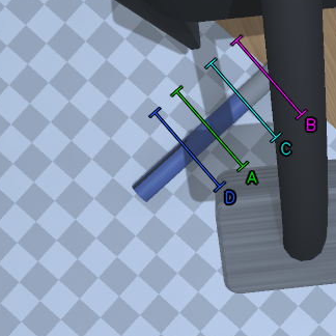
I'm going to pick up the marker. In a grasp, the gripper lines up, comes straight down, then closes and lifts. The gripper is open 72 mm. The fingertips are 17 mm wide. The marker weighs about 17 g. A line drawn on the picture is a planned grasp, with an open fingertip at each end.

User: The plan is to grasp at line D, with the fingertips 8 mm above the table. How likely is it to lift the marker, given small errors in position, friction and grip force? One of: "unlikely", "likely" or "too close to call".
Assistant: likely
